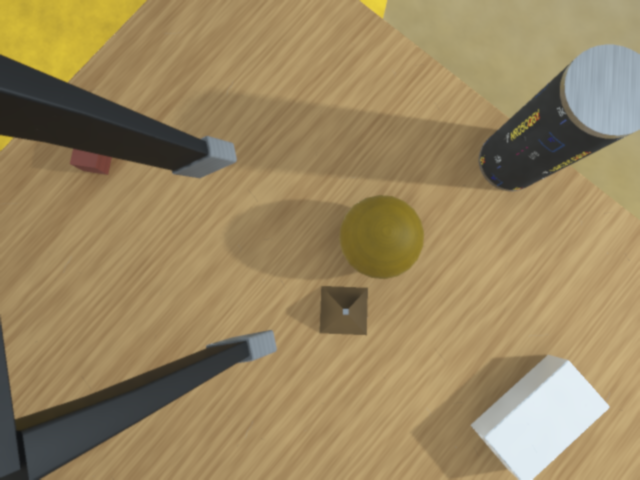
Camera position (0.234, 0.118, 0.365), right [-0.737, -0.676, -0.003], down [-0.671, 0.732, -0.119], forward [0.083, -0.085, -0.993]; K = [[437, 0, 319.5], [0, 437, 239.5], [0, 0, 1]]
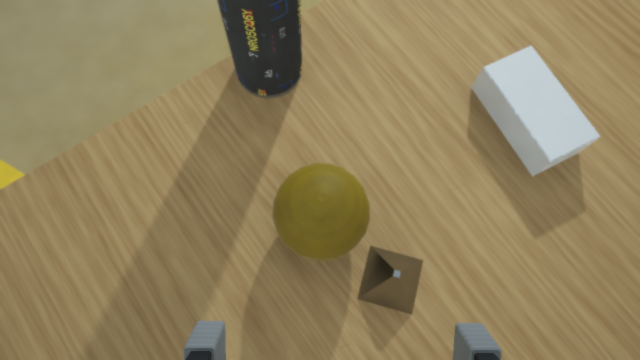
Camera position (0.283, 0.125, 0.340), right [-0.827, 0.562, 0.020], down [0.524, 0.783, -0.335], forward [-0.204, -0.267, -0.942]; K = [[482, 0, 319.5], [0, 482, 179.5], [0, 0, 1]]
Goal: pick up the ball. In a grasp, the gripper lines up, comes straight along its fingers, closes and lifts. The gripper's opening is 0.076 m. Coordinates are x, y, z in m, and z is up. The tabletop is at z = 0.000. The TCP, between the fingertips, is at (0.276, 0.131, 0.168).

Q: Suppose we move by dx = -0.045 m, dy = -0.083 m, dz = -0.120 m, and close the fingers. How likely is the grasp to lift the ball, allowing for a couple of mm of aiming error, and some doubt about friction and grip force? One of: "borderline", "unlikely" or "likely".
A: borderline
